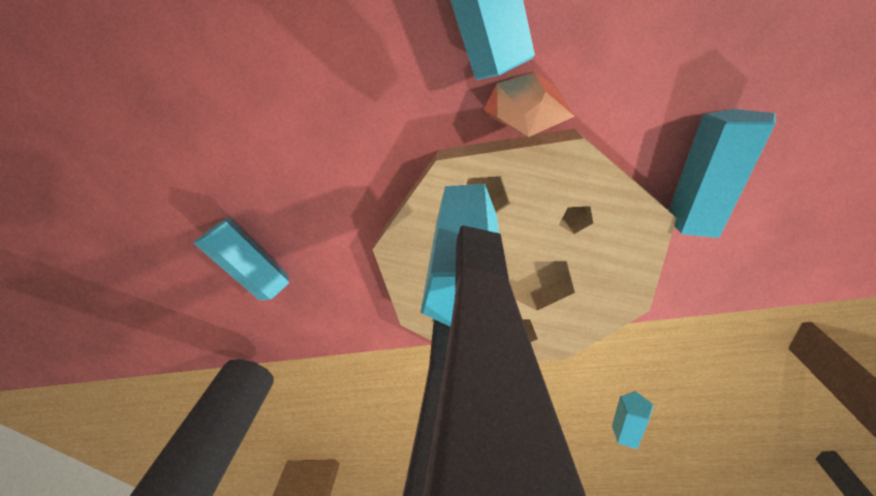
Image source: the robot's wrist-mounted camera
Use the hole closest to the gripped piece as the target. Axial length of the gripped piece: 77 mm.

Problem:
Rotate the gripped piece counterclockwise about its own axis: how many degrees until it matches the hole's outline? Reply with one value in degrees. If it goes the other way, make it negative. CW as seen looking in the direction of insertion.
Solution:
0
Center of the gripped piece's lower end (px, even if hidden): (466, 207)
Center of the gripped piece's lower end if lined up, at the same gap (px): (486, 230)

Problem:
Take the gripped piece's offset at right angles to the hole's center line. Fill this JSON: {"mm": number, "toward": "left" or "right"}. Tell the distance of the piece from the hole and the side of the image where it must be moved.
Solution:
{"mm": 12, "toward": "right"}

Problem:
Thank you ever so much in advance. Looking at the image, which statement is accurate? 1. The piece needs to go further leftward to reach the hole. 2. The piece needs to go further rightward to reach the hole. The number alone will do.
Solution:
2
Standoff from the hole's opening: 44 mm
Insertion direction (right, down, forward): [0.09, -0.58, 0.81]
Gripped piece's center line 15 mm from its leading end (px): (465, 221)
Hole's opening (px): (483, 197)

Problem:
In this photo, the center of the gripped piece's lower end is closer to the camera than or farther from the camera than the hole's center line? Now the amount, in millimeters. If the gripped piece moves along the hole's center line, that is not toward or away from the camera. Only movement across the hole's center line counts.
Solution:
Closer, 16 mm
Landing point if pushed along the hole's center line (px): (466, 177)
